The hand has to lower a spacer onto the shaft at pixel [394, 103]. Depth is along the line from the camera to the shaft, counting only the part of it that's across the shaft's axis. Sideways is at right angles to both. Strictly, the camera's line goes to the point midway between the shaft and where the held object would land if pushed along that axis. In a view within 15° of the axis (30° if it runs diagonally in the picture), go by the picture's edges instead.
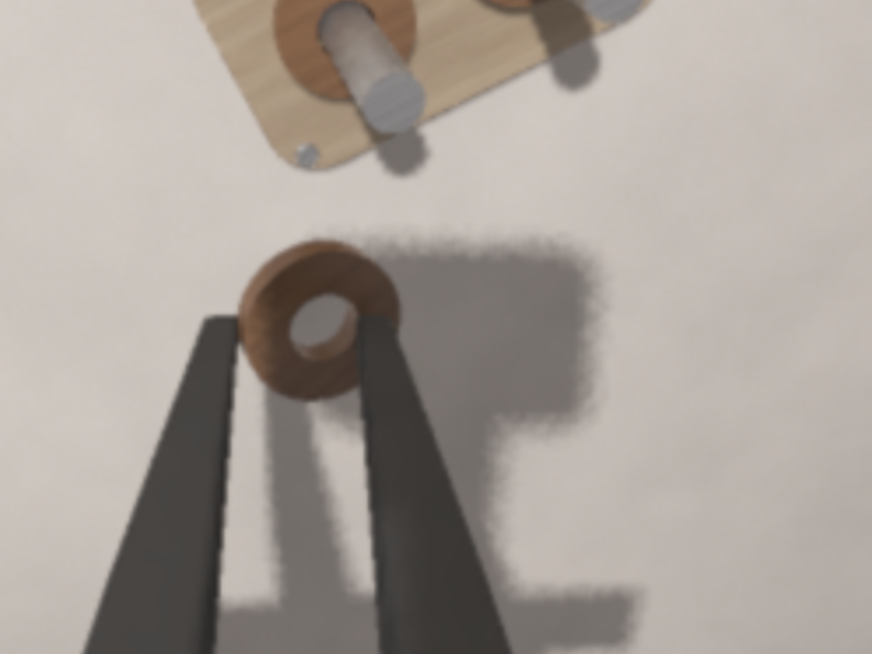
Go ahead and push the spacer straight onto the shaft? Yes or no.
No. Tilt the spacer's tail end 11.4° to the left and 2.8° further from the camera, pivoting on its leading end. Shift the spacer 24 mm to the right and 25 mm nearer to the camera. Then slide it straight on.
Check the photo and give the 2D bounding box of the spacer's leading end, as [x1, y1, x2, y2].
[235, 239, 387, 385]
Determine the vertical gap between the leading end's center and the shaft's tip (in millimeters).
4
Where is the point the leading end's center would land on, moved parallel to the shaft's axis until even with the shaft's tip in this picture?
(308, 299)
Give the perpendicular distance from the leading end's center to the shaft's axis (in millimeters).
35
